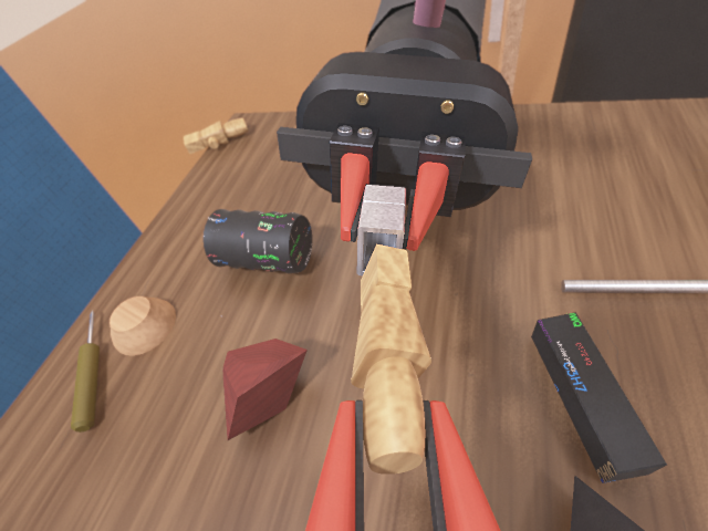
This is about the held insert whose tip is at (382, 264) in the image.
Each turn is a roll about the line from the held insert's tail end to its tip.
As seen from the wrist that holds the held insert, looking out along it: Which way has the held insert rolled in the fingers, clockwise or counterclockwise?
clockwise
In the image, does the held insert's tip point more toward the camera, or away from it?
away
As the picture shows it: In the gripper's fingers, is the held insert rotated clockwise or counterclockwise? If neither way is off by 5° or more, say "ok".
clockwise
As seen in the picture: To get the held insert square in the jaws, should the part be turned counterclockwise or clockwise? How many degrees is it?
15.2° counterclockwise
